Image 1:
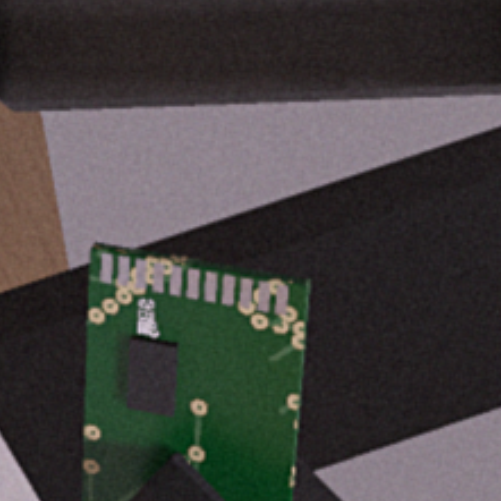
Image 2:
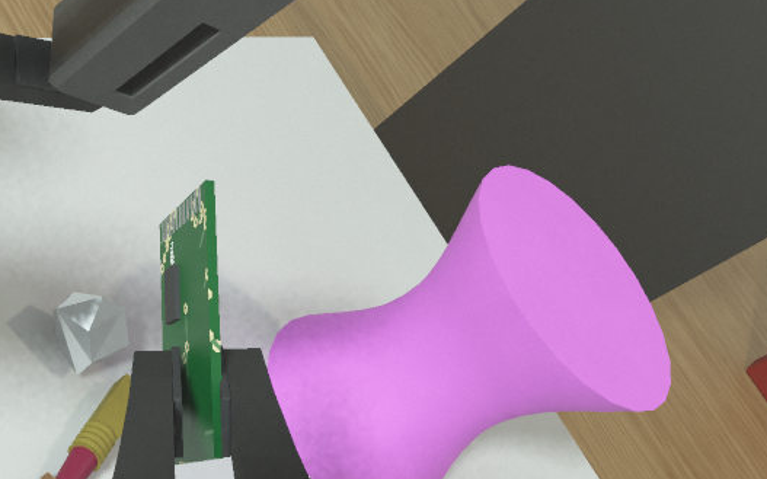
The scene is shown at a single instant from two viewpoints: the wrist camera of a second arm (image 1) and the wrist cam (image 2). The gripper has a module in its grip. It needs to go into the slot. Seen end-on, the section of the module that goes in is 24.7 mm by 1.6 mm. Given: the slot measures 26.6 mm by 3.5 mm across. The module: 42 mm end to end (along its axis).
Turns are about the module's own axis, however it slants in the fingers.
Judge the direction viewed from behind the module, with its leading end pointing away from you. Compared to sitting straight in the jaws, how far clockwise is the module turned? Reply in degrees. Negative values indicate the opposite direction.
17
